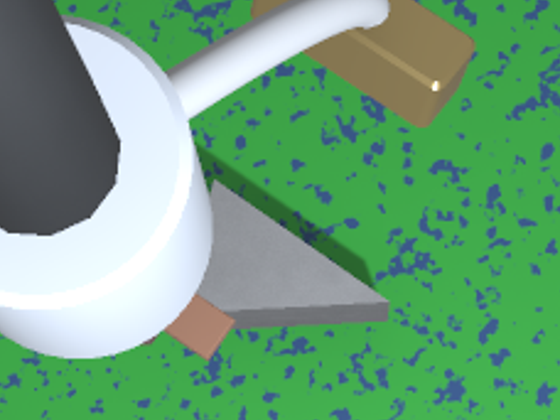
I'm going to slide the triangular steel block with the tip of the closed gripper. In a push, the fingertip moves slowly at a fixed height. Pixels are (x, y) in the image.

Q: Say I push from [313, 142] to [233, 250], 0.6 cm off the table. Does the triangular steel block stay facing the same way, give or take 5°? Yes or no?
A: No
